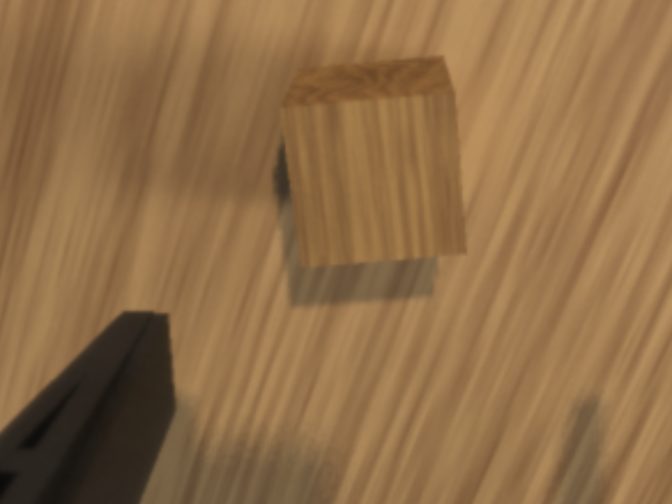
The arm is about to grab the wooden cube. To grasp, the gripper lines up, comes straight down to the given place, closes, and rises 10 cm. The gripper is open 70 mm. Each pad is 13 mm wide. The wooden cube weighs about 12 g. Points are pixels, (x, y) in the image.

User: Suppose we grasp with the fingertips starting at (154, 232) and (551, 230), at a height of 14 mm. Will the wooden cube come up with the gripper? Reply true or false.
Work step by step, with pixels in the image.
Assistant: Way in: clear.
The fingers overlap it by 13 mm from their tips.
Width at the pads: 26 mm
Once gripped, the pads press on it head-on.
Weight: about 12 g
Center of mass: (376, 155), 12 mm horizontally from the middle of where it's gripped
The pads can hold that.
Answer: true
